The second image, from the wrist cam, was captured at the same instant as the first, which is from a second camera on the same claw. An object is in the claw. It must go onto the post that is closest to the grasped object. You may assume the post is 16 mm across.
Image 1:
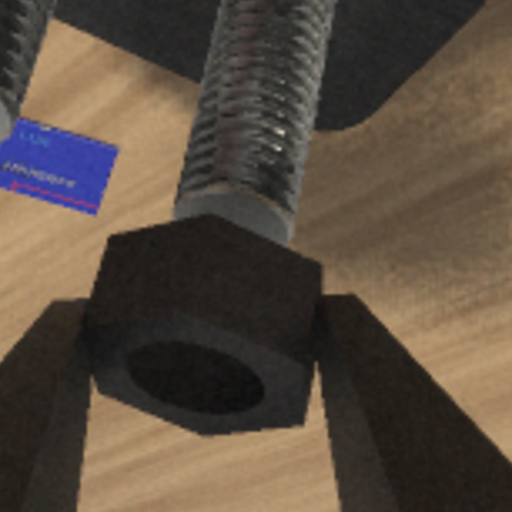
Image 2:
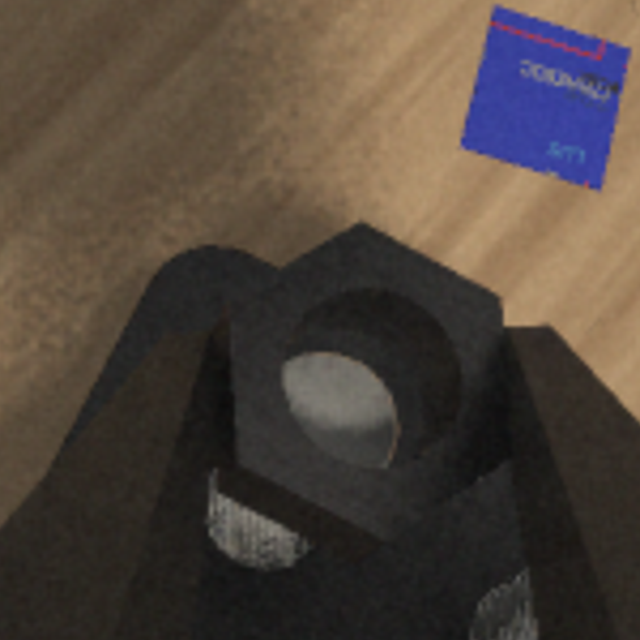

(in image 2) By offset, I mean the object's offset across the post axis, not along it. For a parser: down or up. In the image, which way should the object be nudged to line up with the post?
up

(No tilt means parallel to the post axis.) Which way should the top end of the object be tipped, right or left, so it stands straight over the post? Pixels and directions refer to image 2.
It should be tipped left.
